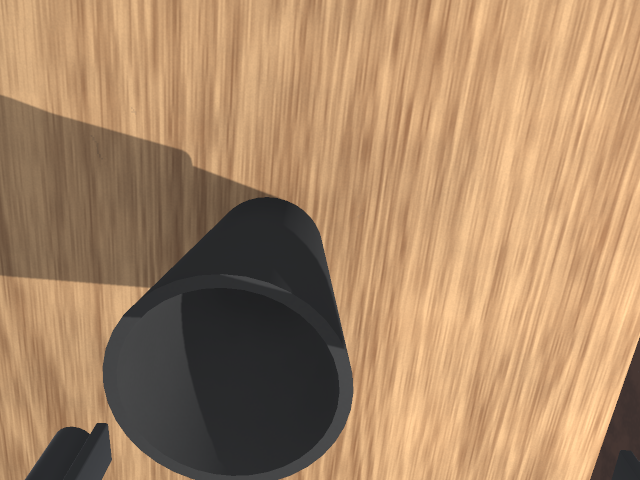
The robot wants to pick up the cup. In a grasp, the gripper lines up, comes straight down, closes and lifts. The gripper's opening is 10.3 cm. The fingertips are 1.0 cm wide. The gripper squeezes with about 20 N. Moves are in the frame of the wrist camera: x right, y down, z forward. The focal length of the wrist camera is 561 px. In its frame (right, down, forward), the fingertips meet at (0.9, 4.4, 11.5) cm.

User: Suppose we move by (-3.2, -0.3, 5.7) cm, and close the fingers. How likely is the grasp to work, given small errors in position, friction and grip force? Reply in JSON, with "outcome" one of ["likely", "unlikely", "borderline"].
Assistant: {"outcome": "borderline"}

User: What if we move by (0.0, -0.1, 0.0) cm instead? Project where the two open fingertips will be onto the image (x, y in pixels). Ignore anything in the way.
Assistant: (113, 435) and (616, 462)

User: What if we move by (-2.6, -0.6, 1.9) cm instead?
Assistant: (32, 387) and (462, 409)

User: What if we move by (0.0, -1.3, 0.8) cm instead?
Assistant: (123, 369) and (595, 393)

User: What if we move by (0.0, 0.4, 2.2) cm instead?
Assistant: (143, 426) and (566, 448)

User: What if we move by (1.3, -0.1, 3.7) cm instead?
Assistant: (209, 386) and (589, 406)
